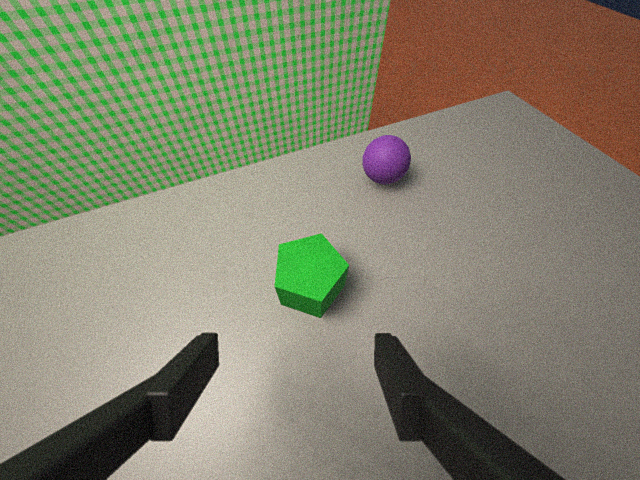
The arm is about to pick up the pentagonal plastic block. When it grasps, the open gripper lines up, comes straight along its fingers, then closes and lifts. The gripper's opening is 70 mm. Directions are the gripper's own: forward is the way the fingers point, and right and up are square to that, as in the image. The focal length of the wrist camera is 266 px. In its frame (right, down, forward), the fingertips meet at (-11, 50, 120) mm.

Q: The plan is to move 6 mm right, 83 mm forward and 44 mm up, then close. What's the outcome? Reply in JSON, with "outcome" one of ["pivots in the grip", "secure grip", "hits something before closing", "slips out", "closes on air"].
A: {"outcome": "closes on air"}
